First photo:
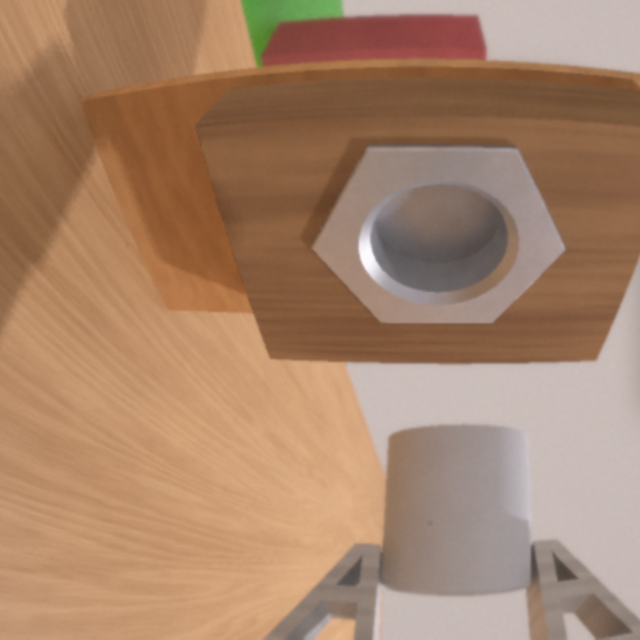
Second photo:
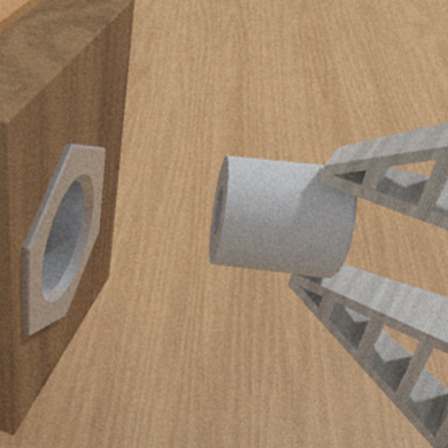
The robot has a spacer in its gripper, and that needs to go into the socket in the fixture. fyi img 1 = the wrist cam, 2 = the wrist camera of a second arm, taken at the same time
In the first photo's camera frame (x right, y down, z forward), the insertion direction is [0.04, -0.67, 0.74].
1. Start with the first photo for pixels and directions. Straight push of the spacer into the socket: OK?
No. Swing the spacer's back end 15.0 degrees towards the camera, pivoting on its leading end. Move the spacer 2.2 mm left and 22.1 mm towards the camera. Then push it straight in.
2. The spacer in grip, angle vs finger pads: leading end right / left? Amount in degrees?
Right, 0.9 degrees
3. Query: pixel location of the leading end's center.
(457, 440)
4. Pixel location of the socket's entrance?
(439, 249)
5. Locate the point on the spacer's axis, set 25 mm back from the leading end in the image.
(456, 568)
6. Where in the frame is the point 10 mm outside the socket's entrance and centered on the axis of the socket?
(440, 284)
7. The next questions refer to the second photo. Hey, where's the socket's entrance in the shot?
(69, 239)
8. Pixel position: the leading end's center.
(218, 210)
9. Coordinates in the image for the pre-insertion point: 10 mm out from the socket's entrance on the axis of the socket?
(107, 249)
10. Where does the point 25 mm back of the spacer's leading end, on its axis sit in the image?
(323, 221)
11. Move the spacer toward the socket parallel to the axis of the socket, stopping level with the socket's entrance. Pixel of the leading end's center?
(102, 181)
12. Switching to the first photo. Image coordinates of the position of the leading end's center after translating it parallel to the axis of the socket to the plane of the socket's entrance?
(453, 321)
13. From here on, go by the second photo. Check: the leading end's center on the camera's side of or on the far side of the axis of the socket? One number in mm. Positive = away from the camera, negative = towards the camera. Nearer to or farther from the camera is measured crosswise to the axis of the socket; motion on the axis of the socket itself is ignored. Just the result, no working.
+15.1
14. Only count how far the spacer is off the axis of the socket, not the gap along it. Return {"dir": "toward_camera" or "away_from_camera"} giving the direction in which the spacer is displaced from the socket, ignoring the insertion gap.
{"dir": "away_from_camera"}
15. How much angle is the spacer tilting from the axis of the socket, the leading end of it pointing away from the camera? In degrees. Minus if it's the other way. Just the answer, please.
-12.5
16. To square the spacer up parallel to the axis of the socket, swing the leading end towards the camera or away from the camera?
Away
